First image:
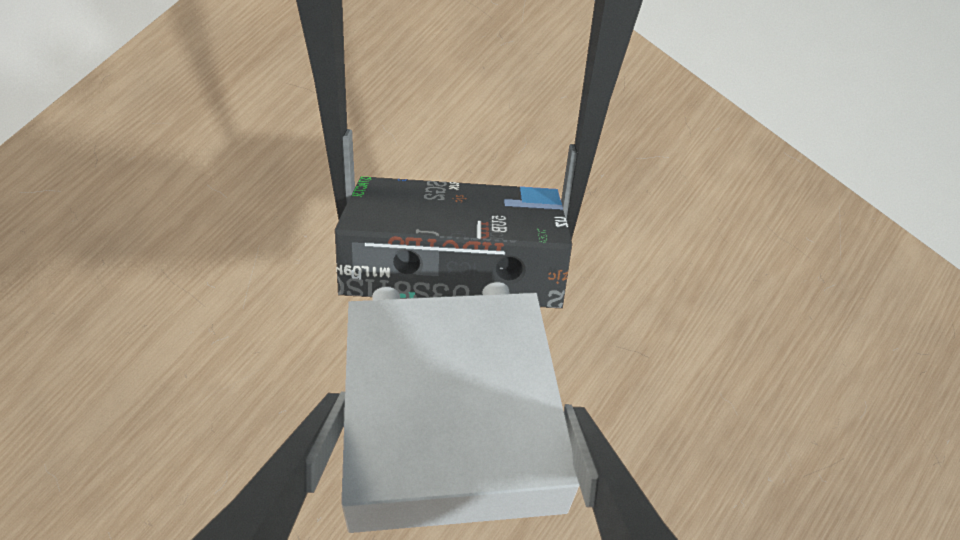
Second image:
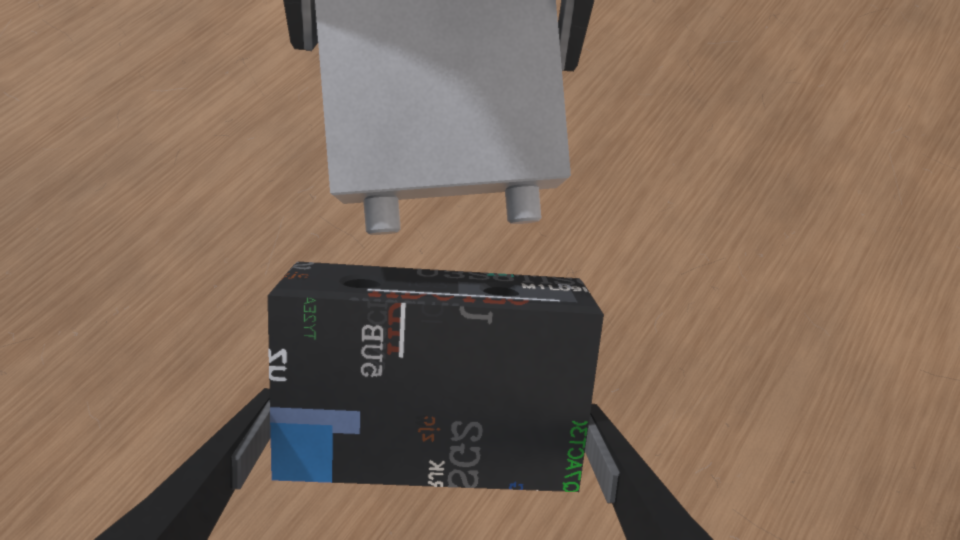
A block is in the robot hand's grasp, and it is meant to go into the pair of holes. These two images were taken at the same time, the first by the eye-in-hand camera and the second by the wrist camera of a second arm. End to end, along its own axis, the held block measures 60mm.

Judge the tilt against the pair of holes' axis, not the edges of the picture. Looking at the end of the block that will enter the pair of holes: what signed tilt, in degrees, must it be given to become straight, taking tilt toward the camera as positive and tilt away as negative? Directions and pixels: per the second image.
-18°
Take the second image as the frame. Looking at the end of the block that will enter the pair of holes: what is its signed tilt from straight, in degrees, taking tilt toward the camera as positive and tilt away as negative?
18°
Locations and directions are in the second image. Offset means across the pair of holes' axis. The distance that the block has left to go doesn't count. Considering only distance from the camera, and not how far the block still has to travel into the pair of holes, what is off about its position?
It is too far from the camera
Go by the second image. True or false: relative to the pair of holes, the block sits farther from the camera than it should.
True
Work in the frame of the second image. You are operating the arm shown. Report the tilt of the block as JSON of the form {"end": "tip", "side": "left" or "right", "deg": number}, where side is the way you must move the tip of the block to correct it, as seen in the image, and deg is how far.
{"end": "tip", "side": "left", "deg": 8}
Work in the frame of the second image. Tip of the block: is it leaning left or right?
Right.
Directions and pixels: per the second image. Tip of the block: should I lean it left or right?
Left.
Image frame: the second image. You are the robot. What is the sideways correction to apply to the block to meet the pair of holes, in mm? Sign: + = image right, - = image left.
-4.0 mm
